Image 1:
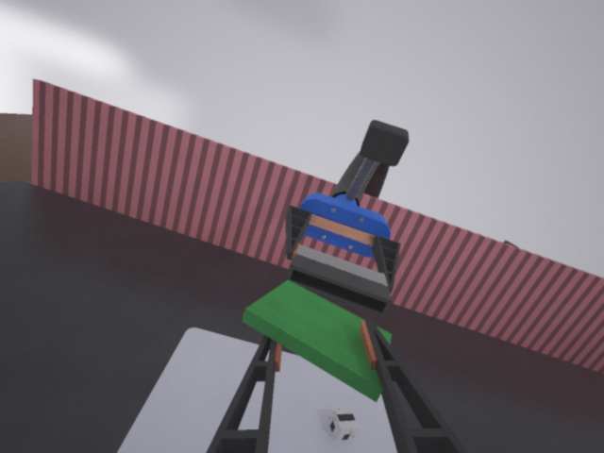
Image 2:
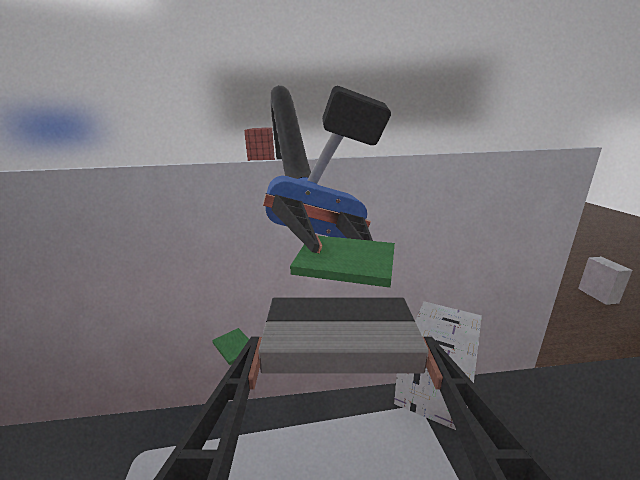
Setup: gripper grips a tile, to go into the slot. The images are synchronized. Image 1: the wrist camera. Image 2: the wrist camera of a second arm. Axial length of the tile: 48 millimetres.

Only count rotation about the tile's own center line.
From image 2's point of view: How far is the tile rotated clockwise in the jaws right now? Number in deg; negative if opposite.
-21
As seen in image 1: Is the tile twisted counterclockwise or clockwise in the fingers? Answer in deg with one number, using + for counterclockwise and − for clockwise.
-21
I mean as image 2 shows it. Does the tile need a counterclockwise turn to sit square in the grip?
No
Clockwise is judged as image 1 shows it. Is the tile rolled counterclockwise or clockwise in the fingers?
Clockwise
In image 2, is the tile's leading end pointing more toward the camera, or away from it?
Toward
